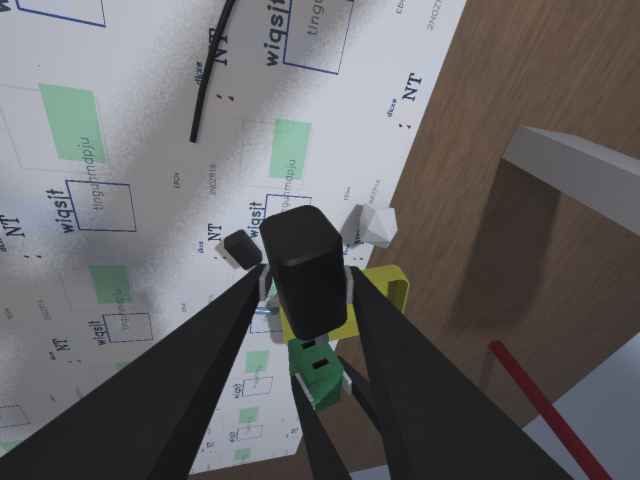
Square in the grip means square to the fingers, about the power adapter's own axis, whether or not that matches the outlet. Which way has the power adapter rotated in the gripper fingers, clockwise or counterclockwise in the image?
Counterclockwise
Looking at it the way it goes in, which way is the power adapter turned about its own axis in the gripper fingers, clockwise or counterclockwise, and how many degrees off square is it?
24° counterclockwise
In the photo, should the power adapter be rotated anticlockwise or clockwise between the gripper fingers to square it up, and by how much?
It should be rotated 24° clockwise between the fingers.
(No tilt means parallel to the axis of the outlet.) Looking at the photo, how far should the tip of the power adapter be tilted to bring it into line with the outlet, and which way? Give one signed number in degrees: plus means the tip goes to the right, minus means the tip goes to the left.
-7°
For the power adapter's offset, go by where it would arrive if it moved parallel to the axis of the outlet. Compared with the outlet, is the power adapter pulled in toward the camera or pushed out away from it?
Pulled in
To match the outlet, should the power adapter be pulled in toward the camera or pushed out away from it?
Pushed out
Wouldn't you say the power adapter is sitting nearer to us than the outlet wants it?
Yes
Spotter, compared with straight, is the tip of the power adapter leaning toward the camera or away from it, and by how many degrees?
Away from the camera, 6°
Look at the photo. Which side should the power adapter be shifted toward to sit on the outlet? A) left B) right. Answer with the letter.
A
